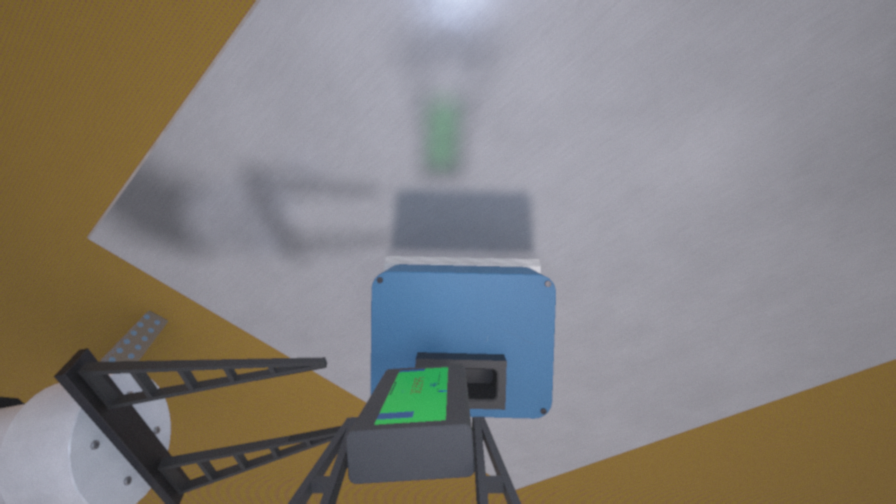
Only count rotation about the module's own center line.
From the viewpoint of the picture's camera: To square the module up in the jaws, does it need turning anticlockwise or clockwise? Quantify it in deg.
3 deg clockwise
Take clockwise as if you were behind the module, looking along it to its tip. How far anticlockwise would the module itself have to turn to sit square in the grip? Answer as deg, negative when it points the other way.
-3
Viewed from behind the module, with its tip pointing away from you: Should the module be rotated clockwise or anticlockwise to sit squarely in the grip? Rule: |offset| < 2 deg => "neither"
Clockwise
